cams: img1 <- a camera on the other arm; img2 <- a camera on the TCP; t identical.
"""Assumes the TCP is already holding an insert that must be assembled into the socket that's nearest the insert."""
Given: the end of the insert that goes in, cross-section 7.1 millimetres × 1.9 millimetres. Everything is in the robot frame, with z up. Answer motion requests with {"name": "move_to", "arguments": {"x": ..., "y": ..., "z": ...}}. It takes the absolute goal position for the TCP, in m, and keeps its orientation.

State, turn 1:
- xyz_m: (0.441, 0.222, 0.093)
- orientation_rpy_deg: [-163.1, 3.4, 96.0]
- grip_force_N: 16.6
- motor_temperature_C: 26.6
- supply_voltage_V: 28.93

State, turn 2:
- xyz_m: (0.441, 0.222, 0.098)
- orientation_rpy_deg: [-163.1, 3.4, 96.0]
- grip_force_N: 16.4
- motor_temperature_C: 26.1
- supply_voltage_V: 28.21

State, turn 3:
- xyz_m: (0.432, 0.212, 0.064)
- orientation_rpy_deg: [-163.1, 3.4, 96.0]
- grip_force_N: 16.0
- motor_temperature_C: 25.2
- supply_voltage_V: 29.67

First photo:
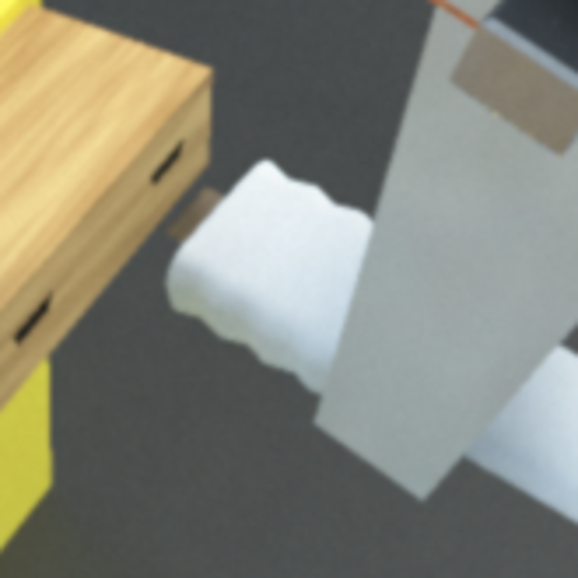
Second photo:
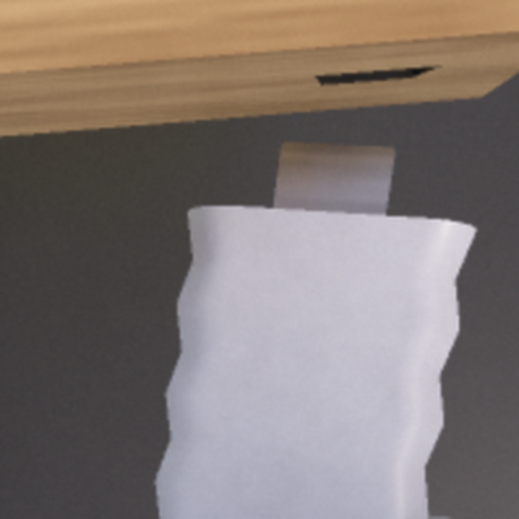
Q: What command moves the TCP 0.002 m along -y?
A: {"name": "move_to", "arguments": {"x": 0.432, "y": 0.210, "z": 0.064}}

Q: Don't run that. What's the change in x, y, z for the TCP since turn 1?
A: (-0.009, -0.010, -0.029)
